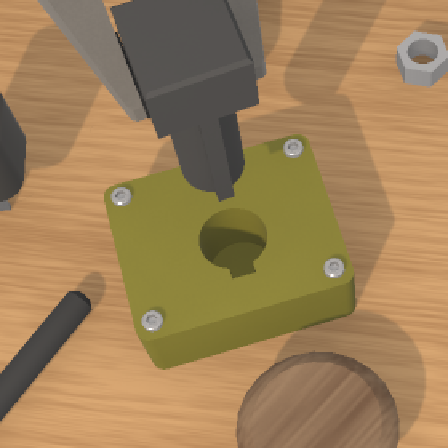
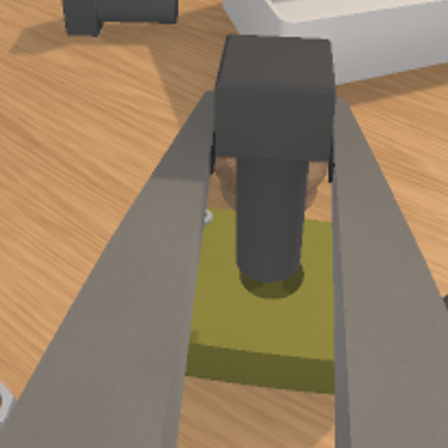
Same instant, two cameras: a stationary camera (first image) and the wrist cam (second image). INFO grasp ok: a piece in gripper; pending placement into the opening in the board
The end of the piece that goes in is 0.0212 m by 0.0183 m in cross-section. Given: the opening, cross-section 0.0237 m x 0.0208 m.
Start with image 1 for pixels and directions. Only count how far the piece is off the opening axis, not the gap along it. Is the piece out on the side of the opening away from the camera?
Yes
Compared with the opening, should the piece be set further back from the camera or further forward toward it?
Further forward
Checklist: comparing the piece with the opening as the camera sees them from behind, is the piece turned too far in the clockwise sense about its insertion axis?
No
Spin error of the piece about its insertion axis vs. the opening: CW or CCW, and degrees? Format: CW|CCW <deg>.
CCW 5
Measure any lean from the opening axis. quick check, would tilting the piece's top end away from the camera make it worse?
no
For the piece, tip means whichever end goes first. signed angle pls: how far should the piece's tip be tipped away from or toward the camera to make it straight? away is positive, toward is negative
-7°
